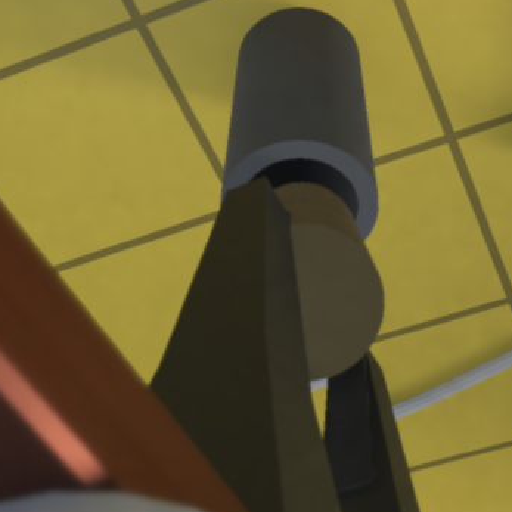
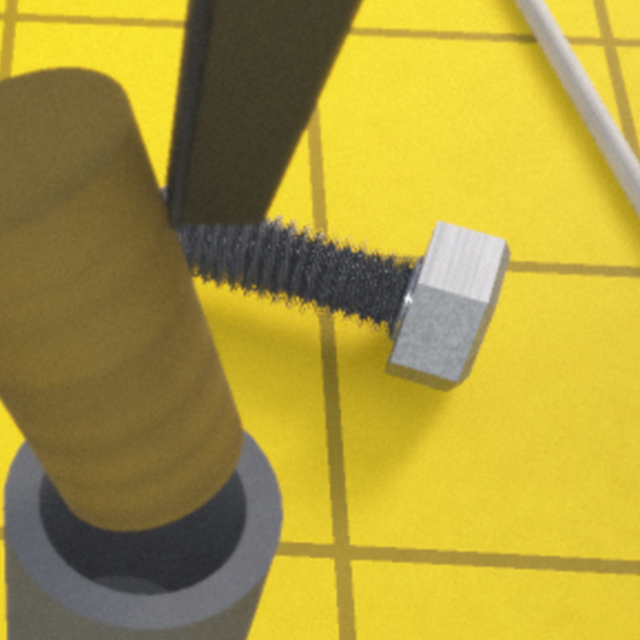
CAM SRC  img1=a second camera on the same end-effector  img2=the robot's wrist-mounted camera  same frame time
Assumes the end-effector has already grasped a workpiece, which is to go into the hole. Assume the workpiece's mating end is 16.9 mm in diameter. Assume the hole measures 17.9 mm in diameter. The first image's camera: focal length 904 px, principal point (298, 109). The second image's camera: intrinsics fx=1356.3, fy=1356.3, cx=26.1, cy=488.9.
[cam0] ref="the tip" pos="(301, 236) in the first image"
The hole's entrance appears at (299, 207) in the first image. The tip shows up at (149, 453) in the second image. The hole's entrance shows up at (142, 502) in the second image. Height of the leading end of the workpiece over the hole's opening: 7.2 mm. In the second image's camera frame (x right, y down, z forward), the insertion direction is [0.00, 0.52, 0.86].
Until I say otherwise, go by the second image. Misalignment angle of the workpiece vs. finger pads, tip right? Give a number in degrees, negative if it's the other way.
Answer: 22
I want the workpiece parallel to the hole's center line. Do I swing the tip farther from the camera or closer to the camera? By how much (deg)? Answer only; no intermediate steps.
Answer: farther, 7°
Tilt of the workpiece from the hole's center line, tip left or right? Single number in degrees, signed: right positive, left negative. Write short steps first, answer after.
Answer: Tip at (149, 453)
30 mm back along its center line: (7, 162)
If it were straight, that would be at (186, 195)
The difference has a component of 185.6 px left
At about 15.47 px/mm, that's 185.6 / 15.47 = 12.0 mm
Its rear end leans asin(12.0 / 30) = 24° that way, so its tip points right
So: 24
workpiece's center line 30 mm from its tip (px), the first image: (303, 300)
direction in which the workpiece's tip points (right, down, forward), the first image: [0.00, -0.10, 1.00]
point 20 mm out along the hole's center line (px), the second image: (162, 363)
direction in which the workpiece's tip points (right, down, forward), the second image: [0.37, 0.63, 0.68]
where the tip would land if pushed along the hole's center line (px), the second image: (142, 498)
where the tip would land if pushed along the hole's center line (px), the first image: (301, 206)
